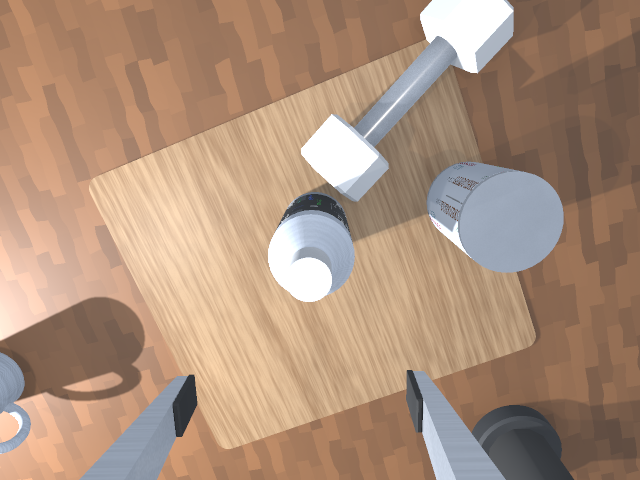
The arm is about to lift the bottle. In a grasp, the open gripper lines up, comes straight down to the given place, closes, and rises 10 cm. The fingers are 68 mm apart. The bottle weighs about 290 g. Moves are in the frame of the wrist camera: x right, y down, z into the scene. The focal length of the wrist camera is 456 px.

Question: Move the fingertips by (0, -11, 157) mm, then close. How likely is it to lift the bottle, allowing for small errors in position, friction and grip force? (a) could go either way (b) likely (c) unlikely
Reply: c

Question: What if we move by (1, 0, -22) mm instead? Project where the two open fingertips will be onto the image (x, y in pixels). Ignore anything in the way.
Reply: (178, 415) and (425, 410)

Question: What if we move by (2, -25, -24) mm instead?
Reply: (180, 324) and (429, 319)
